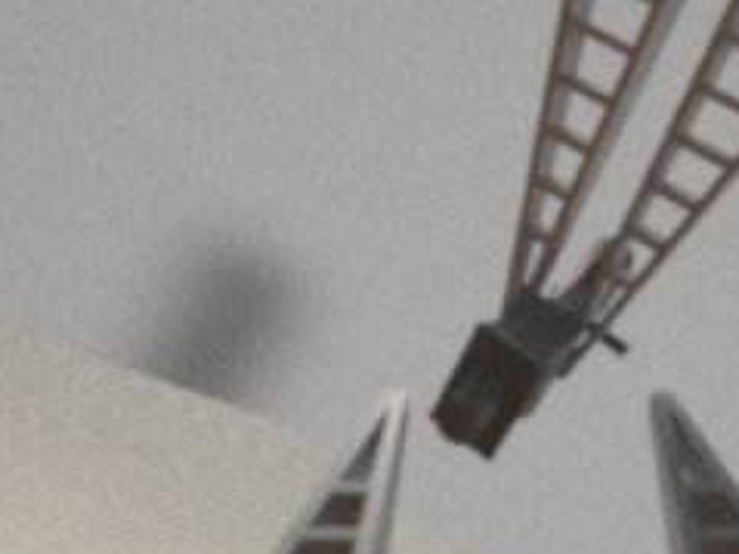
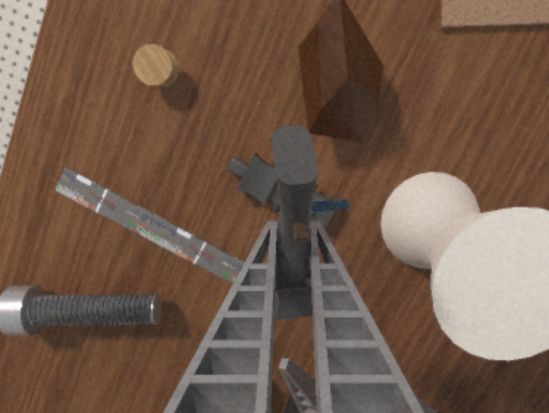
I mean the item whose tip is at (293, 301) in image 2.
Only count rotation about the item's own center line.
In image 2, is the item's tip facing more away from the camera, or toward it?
away
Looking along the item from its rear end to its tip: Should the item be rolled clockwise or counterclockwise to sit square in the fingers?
clockwise
